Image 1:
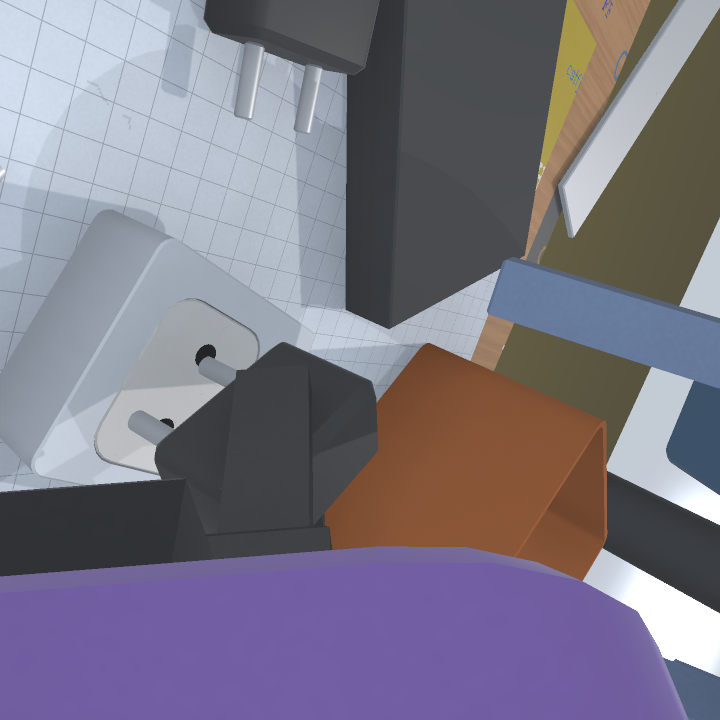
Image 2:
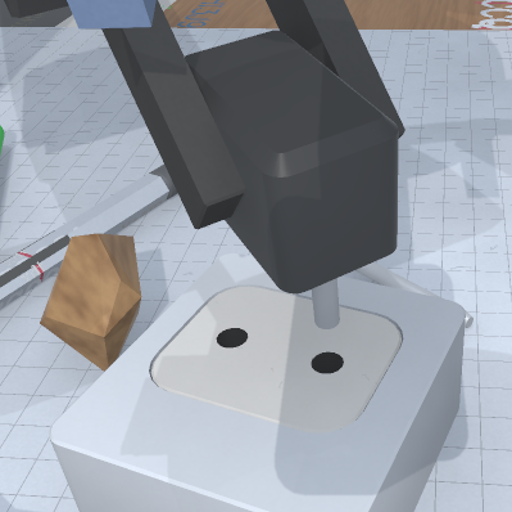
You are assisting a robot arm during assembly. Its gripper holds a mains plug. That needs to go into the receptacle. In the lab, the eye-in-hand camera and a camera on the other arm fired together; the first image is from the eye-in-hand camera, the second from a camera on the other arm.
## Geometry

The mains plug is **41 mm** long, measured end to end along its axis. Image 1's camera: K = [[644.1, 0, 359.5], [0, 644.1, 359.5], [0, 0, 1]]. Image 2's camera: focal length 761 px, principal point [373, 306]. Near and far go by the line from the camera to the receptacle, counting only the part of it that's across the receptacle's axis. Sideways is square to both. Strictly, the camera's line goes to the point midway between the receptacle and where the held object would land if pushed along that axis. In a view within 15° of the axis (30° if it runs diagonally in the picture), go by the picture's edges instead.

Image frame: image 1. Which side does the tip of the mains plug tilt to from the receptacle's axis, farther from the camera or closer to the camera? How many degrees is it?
6 deg closer
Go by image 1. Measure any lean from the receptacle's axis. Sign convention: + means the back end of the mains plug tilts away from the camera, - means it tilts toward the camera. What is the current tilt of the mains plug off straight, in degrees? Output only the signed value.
+6
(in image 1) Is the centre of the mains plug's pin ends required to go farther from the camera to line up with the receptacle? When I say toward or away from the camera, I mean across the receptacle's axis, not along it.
yes
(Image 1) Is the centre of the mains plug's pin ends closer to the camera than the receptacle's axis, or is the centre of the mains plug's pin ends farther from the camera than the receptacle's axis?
closer
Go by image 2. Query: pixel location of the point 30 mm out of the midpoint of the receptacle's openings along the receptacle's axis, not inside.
[259, 201]
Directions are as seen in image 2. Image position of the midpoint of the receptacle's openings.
[278, 350]
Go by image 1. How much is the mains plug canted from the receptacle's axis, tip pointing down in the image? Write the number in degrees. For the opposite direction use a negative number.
4
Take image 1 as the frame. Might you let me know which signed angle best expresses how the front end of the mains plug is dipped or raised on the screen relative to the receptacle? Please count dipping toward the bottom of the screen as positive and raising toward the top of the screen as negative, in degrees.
+4°
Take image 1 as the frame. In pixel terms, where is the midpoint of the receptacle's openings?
[184, 392]
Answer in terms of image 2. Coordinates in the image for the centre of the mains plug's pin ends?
[301, 290]
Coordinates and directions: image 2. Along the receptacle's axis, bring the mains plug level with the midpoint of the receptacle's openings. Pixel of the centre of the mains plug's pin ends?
[303, 318]
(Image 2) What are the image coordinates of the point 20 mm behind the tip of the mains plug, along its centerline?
[291, 201]
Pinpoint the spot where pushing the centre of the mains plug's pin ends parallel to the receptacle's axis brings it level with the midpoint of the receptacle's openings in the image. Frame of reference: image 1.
[153, 378]
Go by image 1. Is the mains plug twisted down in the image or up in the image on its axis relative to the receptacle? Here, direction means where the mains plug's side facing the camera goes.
up
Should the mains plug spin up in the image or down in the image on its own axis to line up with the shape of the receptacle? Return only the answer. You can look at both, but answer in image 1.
down
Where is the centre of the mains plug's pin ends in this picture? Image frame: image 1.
[171, 391]
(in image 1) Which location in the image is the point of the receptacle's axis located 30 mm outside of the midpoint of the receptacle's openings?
[272, 452]
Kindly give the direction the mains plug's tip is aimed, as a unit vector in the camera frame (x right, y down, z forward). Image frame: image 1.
[-0.82, -0.36, 0.46]
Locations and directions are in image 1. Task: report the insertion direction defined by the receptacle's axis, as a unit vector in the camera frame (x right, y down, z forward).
[-0.74, -0.37, 0.56]
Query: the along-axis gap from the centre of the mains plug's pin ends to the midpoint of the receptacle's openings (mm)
6.5
